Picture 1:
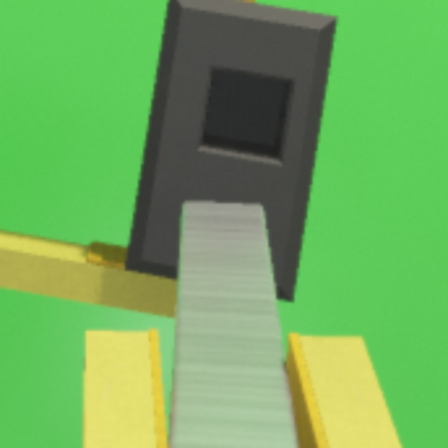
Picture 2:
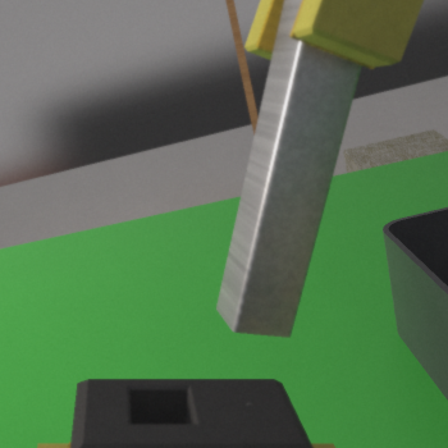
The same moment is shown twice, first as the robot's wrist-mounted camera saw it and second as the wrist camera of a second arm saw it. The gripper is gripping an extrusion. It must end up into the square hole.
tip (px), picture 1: [221, 242]
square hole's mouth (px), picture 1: [246, 114]
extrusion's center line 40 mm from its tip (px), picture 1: [227, 391]
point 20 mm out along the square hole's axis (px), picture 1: [247, 127]
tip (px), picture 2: [252, 322]
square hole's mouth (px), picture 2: [160, 403]
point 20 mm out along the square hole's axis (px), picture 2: [163, 300]
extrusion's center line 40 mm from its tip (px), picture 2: [311, 76]
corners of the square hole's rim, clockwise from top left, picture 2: [129, 387], [187, 387], [195, 422], [131, 422]
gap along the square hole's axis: 16.4 mm
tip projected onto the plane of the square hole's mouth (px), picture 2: [245, 406]
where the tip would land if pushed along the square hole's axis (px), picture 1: [222, 220]
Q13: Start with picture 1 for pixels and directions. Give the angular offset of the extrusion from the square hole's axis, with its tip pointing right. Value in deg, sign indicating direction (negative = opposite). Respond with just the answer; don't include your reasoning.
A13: -1
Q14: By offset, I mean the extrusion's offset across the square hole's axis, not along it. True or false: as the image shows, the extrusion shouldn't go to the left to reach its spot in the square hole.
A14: True
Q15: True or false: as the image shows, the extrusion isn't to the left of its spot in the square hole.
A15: False
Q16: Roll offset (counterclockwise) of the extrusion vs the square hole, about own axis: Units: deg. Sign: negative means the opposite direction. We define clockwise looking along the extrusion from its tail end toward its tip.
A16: 7
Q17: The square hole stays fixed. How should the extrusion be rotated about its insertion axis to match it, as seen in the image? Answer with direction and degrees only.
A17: clockwise 7 degrees
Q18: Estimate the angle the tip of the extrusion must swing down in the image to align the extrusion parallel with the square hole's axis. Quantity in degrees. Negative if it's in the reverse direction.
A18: 9
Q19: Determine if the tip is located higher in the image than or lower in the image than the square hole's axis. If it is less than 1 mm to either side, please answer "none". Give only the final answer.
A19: lower
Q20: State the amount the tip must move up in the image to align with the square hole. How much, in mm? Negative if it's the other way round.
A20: 14.4
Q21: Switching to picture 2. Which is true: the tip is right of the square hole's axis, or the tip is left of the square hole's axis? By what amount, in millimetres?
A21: right, 14.7 mm
